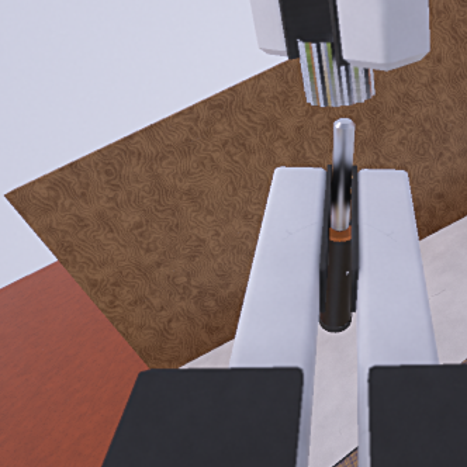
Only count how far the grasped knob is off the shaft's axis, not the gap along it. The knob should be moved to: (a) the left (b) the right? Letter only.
b
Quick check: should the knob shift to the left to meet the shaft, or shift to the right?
It should shift to the right.
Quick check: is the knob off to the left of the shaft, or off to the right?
It's off to the left.
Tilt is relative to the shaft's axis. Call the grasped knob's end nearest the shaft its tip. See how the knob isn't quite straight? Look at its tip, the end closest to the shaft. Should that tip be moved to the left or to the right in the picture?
Left
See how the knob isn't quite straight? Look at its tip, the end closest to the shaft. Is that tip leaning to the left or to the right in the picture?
Right
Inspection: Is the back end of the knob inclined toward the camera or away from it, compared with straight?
The back end is inclined 7° away from the camera.
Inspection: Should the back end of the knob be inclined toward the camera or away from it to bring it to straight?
The back end should be inclined 7° toward the camera.
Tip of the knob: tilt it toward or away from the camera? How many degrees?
Away, 7°
